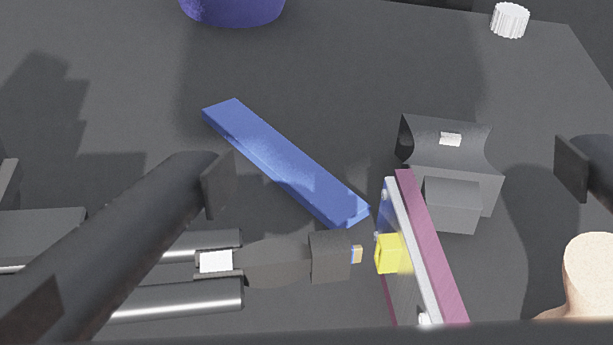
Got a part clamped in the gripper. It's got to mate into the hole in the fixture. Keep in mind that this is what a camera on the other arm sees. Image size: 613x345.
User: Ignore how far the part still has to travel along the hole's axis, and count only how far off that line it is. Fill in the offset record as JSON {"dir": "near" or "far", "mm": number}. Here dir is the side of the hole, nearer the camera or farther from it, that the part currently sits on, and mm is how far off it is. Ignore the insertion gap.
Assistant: {"dir": "far", "mm": 9.7}
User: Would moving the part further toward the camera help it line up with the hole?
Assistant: Yes
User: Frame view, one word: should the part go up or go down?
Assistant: down
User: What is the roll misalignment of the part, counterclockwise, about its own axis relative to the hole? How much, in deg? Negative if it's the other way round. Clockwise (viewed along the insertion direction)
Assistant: -3
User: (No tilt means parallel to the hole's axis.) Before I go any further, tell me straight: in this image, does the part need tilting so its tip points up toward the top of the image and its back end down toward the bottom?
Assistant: No
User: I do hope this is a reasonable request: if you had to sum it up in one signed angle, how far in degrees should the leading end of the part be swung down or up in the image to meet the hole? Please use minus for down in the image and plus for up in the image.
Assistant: -2°
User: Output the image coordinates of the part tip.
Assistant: (360, 252)
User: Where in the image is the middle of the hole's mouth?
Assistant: (378, 254)
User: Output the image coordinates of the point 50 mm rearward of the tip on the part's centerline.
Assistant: (236, 267)
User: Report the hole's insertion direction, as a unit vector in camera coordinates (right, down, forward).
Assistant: [0.96, -0.03, 0.29]
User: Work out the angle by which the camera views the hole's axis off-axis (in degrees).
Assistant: 77°
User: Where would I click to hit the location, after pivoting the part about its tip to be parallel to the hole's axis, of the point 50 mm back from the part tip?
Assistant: (235, 263)
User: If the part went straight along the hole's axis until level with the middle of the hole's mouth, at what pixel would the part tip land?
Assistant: (372, 251)
